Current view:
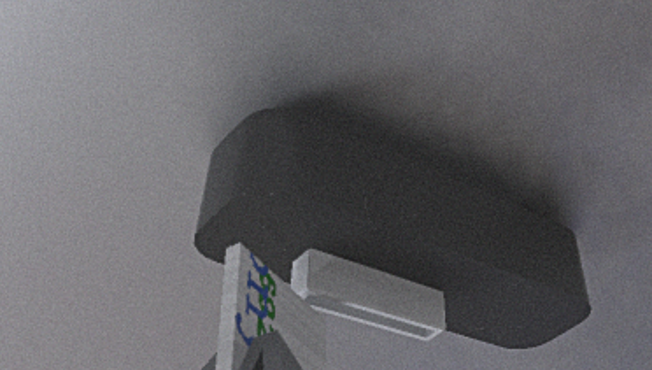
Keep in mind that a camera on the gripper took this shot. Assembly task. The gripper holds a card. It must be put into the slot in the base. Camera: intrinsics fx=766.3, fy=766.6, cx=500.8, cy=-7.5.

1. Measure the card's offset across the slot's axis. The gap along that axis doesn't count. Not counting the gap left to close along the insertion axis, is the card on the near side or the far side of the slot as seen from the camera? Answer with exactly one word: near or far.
near
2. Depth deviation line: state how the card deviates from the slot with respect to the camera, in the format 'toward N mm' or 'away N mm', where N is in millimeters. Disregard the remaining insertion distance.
toward 13.0 mm
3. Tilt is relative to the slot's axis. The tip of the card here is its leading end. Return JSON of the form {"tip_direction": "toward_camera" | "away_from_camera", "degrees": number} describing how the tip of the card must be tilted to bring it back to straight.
{"tip_direction": "toward_camera", "degrees": 3}
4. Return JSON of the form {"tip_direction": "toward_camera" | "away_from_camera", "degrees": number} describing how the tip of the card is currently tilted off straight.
{"tip_direction": "away_from_camera", "degrees": 3}
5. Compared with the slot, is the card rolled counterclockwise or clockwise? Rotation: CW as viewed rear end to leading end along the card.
Clockwise
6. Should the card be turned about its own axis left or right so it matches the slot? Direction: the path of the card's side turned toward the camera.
Left
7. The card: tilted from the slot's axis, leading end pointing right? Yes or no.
No
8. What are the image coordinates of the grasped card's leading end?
x=279, y=285
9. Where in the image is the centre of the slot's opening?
x=371, y=317
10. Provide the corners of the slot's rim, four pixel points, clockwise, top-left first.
x=300, y=301, x=310, y=294, x=435, y=331, x=426, y=337
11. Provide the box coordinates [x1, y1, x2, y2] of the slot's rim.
[300, 294, 435, 337]
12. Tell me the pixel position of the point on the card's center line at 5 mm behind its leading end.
x=278, y=317
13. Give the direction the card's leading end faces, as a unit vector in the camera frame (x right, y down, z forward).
[-0.20, -0.61, 0.76]
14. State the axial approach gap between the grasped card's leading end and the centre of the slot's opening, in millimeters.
1.3 mm
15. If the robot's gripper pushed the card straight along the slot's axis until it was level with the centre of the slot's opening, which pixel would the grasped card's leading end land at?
x=280, y=276
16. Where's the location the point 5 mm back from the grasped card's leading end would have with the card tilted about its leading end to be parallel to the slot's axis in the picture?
x=275, y=319
